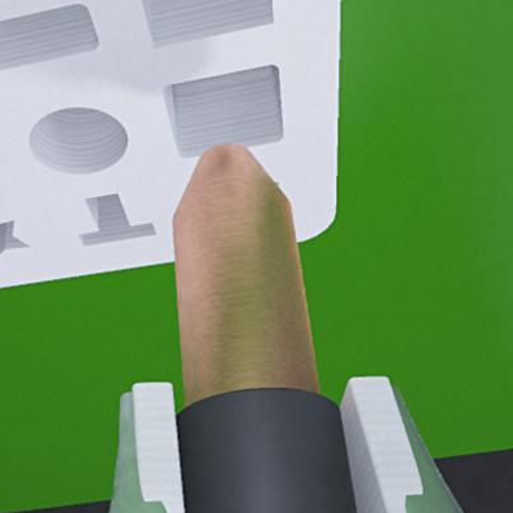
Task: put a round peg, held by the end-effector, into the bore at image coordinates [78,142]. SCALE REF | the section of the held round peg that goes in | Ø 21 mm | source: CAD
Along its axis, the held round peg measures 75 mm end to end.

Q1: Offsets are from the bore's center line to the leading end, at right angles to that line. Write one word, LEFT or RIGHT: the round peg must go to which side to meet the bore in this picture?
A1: LEFT
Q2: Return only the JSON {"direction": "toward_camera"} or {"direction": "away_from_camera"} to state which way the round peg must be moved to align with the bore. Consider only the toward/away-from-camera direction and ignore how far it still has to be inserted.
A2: {"direction": "away_from_camera"}
